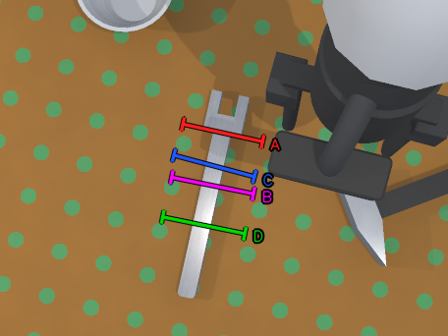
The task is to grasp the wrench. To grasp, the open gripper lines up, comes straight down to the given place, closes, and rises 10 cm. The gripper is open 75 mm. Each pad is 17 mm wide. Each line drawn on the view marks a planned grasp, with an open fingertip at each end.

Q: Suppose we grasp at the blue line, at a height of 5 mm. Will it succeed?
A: No
